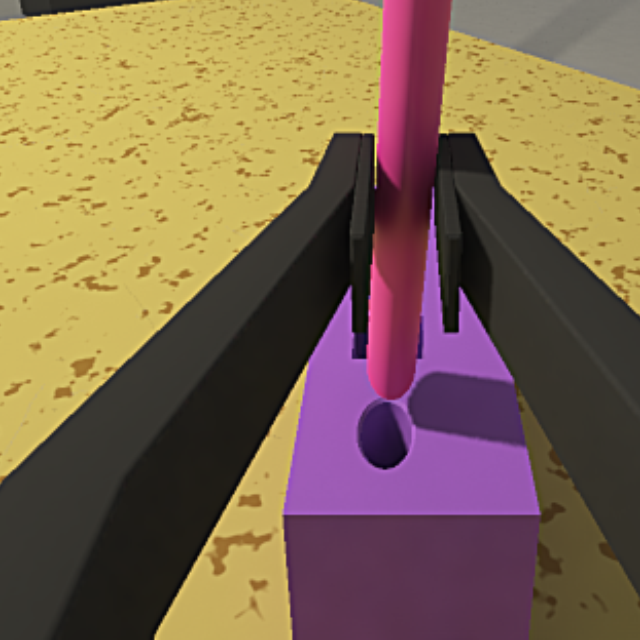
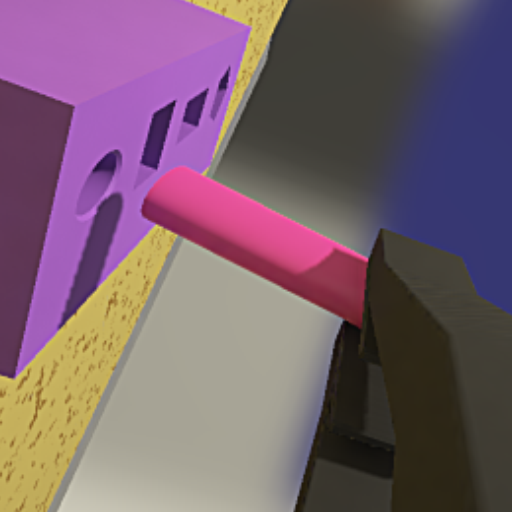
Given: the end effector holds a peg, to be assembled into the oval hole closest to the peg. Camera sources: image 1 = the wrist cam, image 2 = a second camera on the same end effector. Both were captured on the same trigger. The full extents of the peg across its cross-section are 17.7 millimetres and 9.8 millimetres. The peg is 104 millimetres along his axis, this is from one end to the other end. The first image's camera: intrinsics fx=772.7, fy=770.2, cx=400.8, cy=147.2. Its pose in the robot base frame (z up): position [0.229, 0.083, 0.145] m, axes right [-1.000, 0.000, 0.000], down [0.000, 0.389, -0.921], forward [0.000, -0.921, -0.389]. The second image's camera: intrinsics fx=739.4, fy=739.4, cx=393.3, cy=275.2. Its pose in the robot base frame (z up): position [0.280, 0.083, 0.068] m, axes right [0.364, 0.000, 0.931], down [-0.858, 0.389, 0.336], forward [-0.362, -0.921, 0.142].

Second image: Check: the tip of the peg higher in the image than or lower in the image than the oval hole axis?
higher
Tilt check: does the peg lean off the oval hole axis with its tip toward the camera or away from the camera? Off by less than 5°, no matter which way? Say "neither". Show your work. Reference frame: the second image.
If it were straight, the peg would be seen about 80° from end-on
It's seen about 71° from end-on
Its rear end leans 80 - 71 = 9° toward the camera, so its tip points away from the camera
So: away
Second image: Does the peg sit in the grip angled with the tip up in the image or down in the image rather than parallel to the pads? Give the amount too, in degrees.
up, 3°
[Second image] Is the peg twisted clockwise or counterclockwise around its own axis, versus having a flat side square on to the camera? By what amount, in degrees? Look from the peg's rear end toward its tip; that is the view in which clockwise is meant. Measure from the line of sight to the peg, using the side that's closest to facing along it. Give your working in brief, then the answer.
Across its tip, its midline runs from (158,216) to (175,167)
Square to the camera, that would run from (154,216) to (180,167)
So it's rolled about 23° counterclockwise
So: counterclockwise, 23°
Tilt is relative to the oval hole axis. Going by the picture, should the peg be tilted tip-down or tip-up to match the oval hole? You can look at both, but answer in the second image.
tip-down
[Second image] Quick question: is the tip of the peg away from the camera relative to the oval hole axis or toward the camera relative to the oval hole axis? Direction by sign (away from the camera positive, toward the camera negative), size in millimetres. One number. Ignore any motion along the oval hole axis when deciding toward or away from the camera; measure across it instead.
9.1
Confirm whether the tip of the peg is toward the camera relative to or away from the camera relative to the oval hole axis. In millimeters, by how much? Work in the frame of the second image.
away, 9.1 mm
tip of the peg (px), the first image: (391,363)
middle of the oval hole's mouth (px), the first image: (386,431)
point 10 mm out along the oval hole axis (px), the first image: (385,390)
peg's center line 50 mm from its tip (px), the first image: (406,160)
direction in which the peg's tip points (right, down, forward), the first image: [-0.06, 0.83, 0.56]
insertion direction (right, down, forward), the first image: [0.00, 0.92, 0.39]
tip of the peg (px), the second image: (167,192)
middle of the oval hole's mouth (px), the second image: (100,185)
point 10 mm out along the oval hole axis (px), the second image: (160,206)
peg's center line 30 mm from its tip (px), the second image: (318,269)
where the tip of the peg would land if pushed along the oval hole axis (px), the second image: (119,175)
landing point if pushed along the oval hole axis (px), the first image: (391,397)
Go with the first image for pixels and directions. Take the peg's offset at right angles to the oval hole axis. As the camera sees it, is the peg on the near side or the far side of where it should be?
the far side
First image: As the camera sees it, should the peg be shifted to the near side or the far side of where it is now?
the near side
